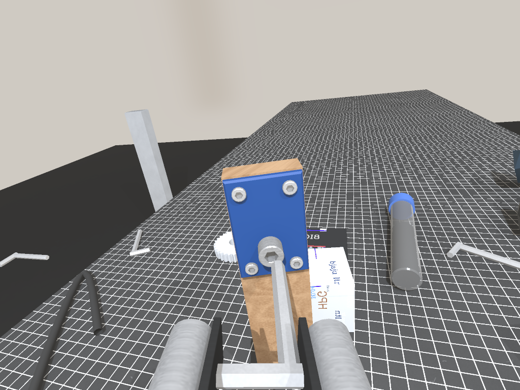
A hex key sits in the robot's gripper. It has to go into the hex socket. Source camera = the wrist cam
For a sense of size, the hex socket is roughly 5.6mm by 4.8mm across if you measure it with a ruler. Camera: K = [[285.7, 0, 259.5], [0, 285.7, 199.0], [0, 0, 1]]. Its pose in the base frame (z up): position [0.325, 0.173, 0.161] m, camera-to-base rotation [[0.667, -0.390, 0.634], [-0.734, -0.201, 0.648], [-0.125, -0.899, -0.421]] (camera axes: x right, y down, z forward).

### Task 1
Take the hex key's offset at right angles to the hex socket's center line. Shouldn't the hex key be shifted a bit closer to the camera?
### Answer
Yes
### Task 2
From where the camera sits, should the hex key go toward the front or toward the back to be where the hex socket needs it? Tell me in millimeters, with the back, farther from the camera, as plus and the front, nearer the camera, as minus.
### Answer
-2.0 mm
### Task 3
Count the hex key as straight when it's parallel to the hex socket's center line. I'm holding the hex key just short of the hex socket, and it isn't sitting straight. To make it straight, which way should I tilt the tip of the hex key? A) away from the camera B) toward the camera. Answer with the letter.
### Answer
B
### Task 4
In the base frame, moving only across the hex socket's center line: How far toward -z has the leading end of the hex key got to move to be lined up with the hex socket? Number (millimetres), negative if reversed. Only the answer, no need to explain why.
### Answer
-1.9
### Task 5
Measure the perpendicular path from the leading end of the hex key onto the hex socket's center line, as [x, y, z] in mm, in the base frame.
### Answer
[-1.4, 1.4, 1.9]
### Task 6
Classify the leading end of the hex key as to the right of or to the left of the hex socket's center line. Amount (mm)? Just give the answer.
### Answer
right, 1.9 mm
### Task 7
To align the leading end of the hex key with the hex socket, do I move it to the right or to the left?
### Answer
left
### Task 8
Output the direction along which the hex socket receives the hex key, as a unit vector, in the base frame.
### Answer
[0.71, 0.71, 0.00]
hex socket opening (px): x=271, y=257
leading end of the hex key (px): x=277, y=265
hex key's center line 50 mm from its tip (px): x=291, y=383
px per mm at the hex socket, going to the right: 2.5
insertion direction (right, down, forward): [-0.05, -0.42, 0.91]
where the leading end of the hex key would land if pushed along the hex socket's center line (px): x=276, y=260
